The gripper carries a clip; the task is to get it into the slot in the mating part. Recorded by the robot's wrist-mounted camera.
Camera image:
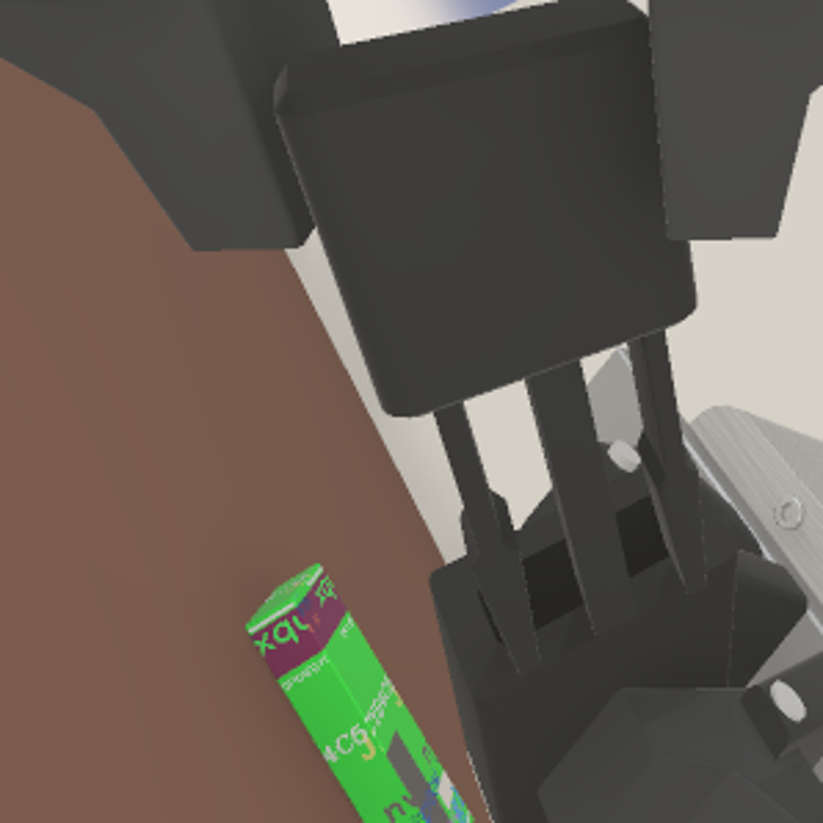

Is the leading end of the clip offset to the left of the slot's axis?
No
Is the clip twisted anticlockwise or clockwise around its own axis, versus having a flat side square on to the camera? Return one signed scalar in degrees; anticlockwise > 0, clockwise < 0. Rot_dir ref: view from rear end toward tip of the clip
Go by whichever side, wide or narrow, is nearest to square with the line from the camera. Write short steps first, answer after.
Across its tip, its midline runs from [511, 644] to [695, 559]
Square to the camera, that would run from [510, 637] to [697, 565]
So it's rolled about 5° anticlockwise
=> 5
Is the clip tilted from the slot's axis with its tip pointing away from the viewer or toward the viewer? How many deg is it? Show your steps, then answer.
If it were straight, the clip would be seen about 32° from end-on
It's seen about 38° from end-on
Its rear end leans 38 - 32 = 6° away from the viewer, so its tip points toward the viewer
=> Toward, 6 degrees
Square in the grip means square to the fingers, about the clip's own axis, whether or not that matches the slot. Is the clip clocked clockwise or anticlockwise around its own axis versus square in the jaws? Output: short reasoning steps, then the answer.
Across its tip, its midline runs from [511, 644] to [695, 559]
Square in the fingers, that would run from [512, 607] to [701, 592]
So it's rolled about 25° anticlockwise
=> Anticlockwise
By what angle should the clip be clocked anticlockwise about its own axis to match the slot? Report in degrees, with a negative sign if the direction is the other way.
9
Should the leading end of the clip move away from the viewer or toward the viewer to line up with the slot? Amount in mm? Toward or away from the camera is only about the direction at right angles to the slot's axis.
Away, 5.1 mm
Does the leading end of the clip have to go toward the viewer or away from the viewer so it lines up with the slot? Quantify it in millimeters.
Away, 5.1 mm
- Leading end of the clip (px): [606, 600]
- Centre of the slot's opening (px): [587, 562]
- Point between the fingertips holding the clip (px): [507, 186]
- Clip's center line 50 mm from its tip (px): [481, 85]
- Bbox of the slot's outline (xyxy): [473, 489, 695, 650]
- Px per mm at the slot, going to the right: 10.9
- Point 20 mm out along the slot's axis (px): [577, 416]
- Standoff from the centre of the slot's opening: 1.7 mm
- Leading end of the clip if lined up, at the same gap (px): [587, 551]
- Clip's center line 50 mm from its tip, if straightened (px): [580, 113]
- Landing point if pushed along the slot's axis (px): [607, 611]
